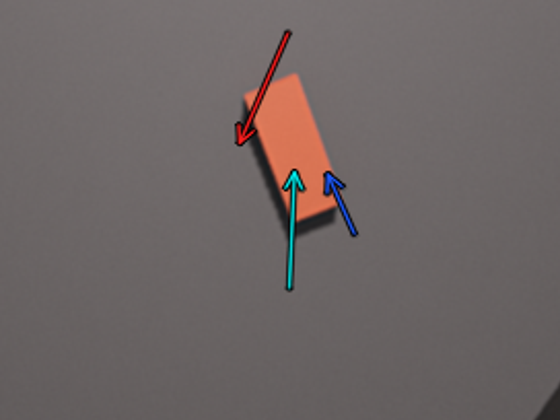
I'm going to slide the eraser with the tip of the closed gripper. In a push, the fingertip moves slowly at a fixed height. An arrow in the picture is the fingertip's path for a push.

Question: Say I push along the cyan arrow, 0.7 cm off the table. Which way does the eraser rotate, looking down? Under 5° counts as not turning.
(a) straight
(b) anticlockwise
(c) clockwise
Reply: a
